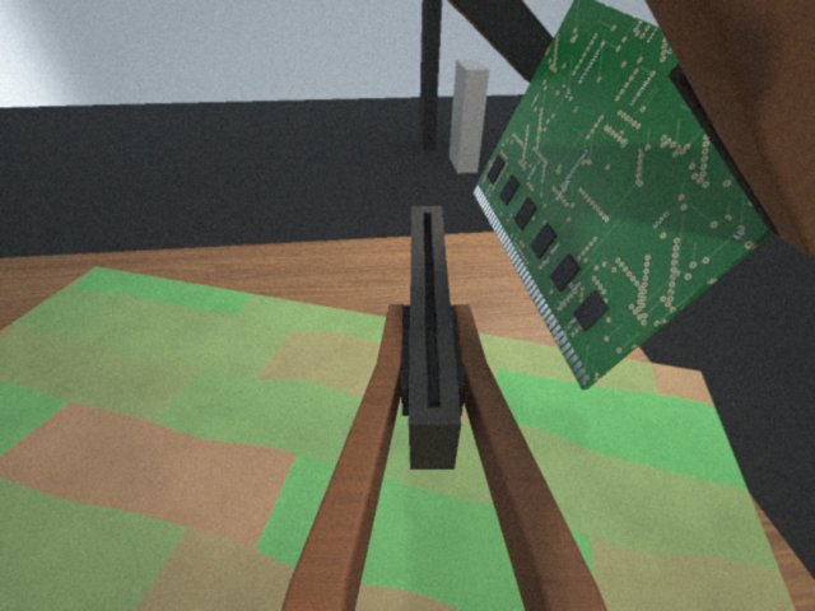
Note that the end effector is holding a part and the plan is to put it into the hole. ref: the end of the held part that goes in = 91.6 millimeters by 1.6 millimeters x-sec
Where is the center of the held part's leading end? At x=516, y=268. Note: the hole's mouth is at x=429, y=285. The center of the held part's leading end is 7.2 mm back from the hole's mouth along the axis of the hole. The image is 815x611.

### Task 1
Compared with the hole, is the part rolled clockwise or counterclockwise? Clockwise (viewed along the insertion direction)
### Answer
counterclockwise
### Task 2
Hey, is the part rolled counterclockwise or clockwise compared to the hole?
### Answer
counterclockwise
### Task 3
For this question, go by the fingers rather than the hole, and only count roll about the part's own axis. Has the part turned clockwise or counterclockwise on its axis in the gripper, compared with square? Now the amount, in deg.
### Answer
1° counterclockwise
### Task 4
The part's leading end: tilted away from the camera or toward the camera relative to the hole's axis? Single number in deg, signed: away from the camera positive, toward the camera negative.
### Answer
-5
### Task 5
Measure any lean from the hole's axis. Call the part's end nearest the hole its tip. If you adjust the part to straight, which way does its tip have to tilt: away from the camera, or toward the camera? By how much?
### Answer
Away from the camera, 5 degrees
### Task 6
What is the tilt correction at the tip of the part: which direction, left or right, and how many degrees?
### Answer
Right, 21°
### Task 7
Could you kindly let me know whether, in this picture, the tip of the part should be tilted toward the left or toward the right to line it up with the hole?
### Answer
The tip should be tilted toward the right.
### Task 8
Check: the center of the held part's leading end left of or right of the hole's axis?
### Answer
right
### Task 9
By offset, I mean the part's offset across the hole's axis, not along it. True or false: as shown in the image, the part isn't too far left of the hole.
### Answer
True
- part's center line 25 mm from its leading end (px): x=562, y=202
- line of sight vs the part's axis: 62°
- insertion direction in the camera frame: [0.02, 0.71, 0.70]
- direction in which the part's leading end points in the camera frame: [-0.35, 0.68, 0.64]
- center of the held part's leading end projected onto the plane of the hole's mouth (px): x=512, y=284
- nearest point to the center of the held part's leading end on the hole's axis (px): x=430, y=268
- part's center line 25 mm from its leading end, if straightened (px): x=531, y=198
